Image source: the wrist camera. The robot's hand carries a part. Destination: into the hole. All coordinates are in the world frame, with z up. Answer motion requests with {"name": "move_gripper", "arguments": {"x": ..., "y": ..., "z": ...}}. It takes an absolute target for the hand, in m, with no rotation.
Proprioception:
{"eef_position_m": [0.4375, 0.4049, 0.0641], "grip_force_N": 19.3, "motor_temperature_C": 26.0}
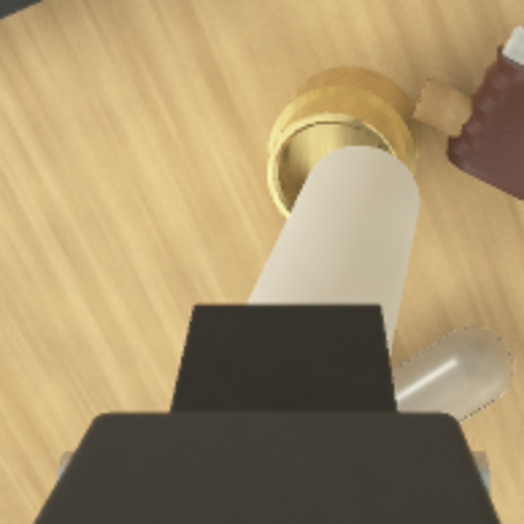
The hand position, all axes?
[0.4375, 0.4049, 0.0641]
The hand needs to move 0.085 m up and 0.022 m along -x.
{"name": "move_gripper", "arguments": {"x": 0.4155, "y": 0.4049, "z": 0.1491}}
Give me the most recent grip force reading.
19.3 N
